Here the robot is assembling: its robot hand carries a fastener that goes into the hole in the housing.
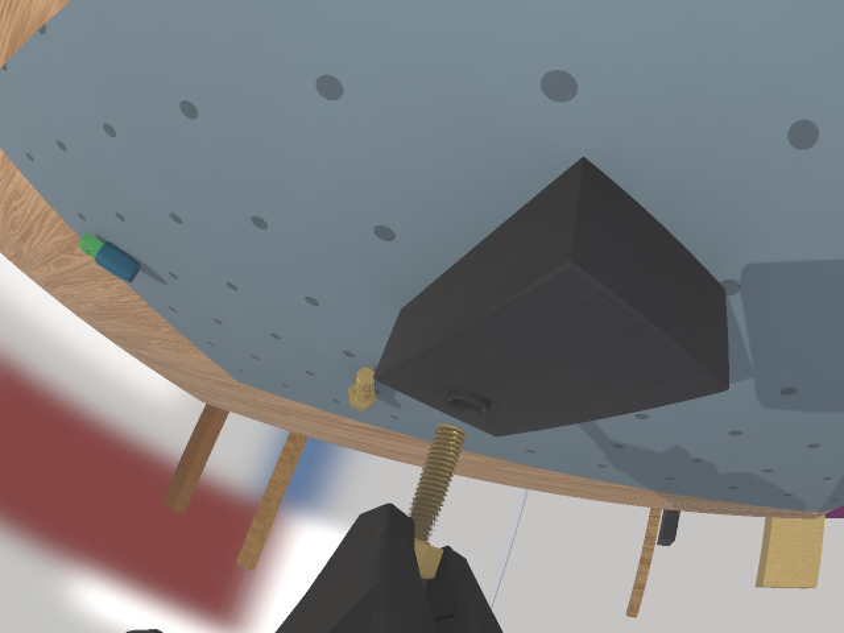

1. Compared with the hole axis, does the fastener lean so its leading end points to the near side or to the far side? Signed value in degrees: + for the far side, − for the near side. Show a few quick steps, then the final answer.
If it were straight, the fastener would be seen about 75° from end-on
It's seen about 75° from end-on
Its back end leans 75 - 75 = 0°
Final answer: 0
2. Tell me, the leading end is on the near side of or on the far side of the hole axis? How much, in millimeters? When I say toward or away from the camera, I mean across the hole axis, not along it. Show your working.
Leading end at [452, 429], hole at [466, 407]
Gap along the axis ≈ 6.5 mm
Pushed straight in, it lands at [459, 405]
Its miss has a component of 0.3 px to the far side
Scale that way ≈ 1.22 px/mm
Offset = 0.3 / 1.22 = 0.2 mm
Final answer: 0.2 mm to the far side
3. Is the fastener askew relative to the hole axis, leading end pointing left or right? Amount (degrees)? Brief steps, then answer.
Leading end at [452, 429]
20 mm back along its center line: [426, 504]
If it were straight, that would be at [426, 504]
The difference has a component of 0.0 px right
At about 4.19 px/mm, that's 0.0 / 4.19 = 0.0 mm
Its back end leans asin(0.0 / 20) = 0° that way
Final answer: 0°
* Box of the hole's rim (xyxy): [451, 400, 481, 413]
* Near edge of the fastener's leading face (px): [453, 425]
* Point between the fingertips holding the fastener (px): [416, 538]
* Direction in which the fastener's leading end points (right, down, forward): [0.32, -0.84, 0.45]
